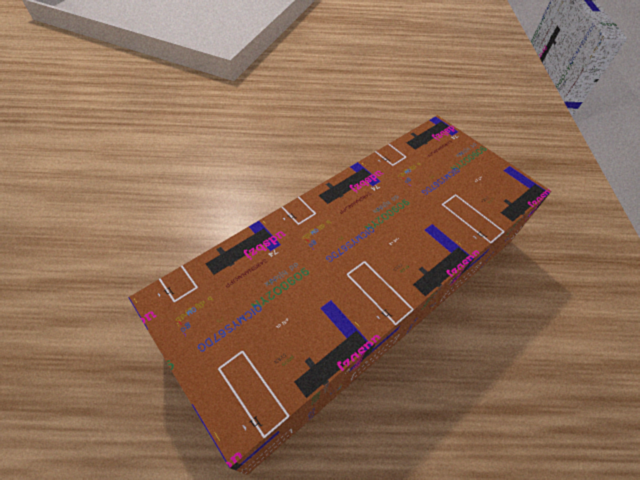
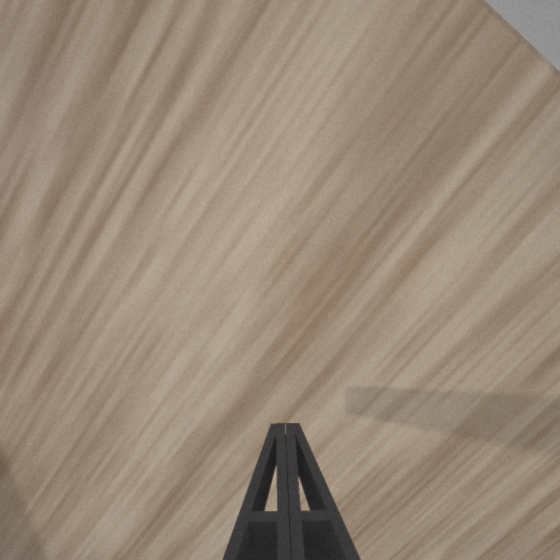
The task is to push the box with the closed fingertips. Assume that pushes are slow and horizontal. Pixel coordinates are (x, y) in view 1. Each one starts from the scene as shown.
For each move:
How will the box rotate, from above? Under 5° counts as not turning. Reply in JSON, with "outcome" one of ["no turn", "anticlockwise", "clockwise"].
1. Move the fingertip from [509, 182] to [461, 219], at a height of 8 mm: {"outcome": "no turn"}
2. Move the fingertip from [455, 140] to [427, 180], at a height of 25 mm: {"outcome": "no turn"}
